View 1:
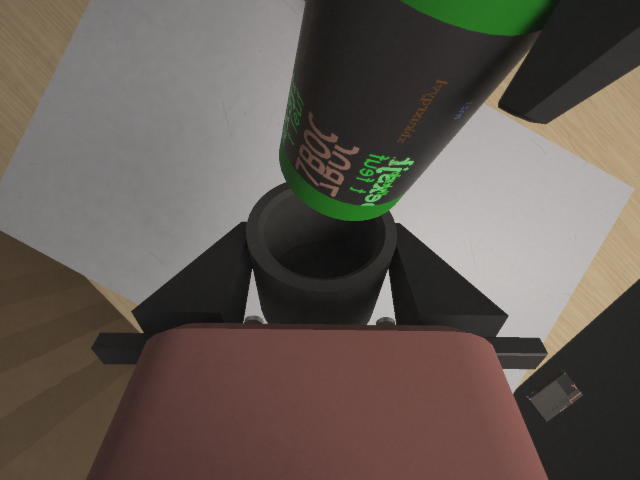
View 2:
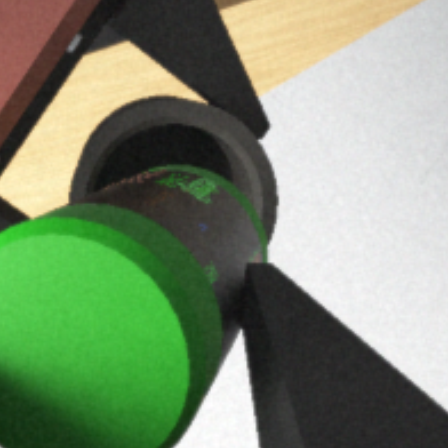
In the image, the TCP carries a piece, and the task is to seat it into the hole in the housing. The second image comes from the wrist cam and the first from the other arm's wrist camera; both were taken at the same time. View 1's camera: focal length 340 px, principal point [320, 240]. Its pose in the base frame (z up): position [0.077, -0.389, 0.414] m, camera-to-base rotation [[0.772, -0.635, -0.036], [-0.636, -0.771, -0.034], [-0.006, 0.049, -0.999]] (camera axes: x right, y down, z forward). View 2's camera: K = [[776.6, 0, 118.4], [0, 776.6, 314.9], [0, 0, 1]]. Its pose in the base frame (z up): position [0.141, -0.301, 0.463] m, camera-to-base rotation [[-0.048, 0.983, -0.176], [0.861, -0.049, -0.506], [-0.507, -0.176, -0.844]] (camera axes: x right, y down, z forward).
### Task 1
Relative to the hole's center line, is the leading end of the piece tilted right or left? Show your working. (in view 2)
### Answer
Leading end at [180, 253]
50 mm back along its center line: [115, 313]
If it were straight, that would be at [206, 316]
The difference has a component of 90.4 px left
At about 5.81 px/mm, that's 90.4 / 5.81 = 15.6 mm
Its tail end leans asin(15.6 / 50) = 18° that way, so its leading end points right
=> right
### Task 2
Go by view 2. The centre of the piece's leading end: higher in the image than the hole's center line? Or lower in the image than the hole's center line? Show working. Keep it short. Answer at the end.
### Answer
Leading end at [180, 253], hole at [173, 208]
Gap along the axis ≈ 25.1 mm
Pushed straight in, it lands at [171, 233]
Its miss has a component of 25.2 px toward the bottom of the picture
Scale that way ≈ 3.79 px/mm
Offset = 25.2 / 3.79 = 6.6 mm
=> lower
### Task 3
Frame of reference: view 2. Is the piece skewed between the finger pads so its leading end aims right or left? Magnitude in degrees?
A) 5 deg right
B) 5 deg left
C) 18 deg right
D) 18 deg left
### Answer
C
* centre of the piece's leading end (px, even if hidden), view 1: [343, 165]
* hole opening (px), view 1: [321, 225]
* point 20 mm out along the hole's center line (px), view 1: [324, 185]
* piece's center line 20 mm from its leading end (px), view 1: [364, 120]
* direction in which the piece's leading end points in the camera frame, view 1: [-0.22, 0.39, 0.89]
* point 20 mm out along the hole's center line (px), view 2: [180, 221]
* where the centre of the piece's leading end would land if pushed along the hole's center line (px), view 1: [336, 218]
